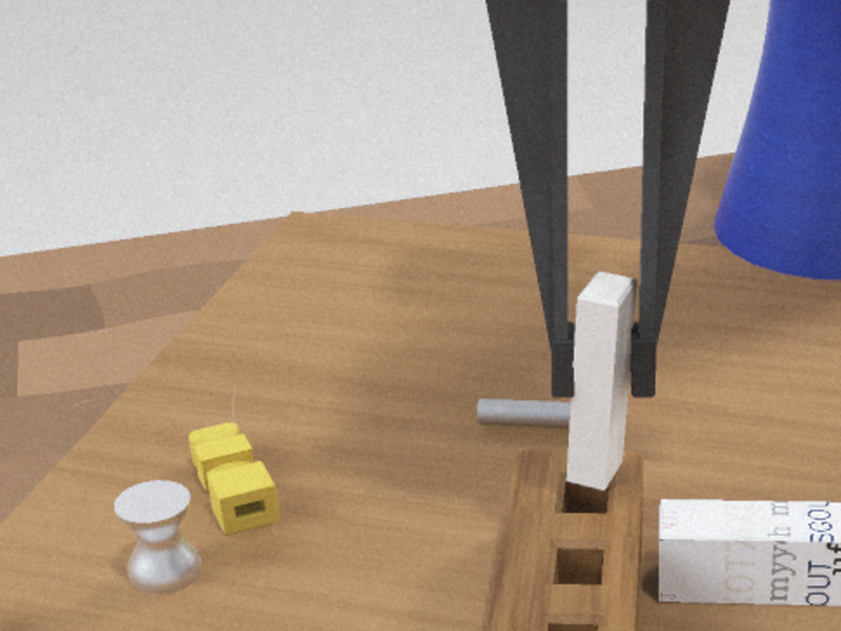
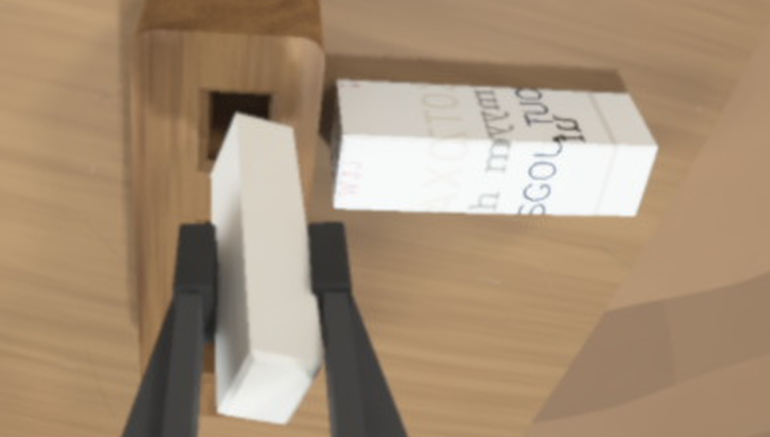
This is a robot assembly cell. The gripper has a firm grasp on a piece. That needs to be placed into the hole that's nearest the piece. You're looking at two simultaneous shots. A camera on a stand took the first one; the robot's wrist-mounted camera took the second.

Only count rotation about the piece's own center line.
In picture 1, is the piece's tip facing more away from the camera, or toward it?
away
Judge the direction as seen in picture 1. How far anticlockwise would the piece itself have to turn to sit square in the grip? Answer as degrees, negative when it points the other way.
20
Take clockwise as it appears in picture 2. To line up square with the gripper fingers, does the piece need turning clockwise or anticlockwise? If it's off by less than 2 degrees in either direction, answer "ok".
anticlockwise
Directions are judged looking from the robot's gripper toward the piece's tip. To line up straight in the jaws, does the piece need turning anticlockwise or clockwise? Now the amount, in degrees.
anticlockwise, 20 degrees
